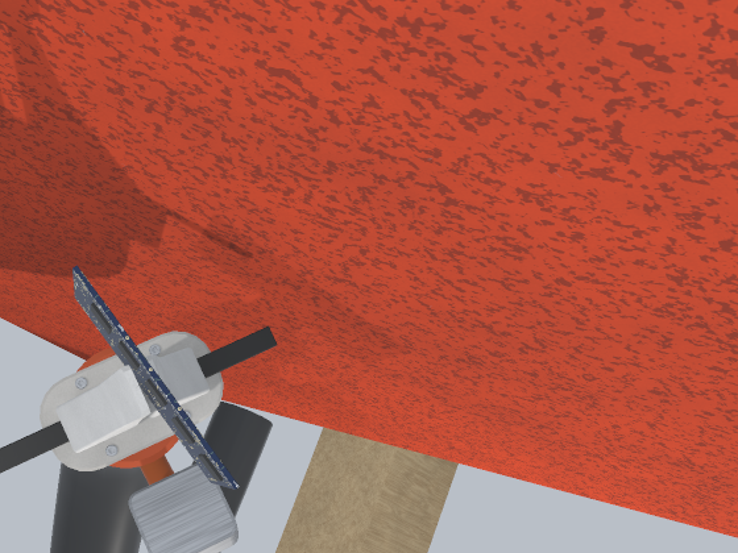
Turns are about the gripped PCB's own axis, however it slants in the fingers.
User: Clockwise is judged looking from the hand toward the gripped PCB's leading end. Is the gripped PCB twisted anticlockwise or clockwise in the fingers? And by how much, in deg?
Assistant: 12° clockwise
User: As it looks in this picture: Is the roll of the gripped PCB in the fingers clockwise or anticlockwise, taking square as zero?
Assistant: anticlockwise
